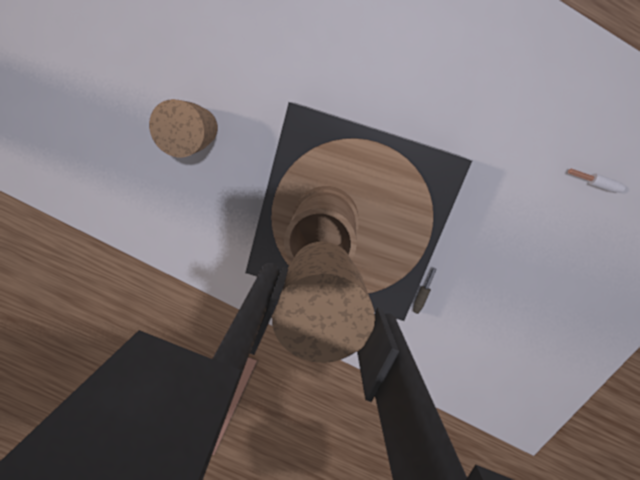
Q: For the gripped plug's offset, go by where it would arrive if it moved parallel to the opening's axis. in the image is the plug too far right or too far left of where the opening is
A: too far right
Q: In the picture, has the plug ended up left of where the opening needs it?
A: No
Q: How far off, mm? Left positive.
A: -4 mm
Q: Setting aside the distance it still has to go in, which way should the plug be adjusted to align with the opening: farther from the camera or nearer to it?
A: Farther
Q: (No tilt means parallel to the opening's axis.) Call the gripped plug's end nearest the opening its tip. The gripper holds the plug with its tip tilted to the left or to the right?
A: The tip is tilted to the left.
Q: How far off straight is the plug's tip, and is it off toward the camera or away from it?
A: 1.6°, toward the camera
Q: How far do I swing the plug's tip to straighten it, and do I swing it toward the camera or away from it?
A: 1.6°, away from the camera
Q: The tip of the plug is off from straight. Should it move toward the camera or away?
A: away
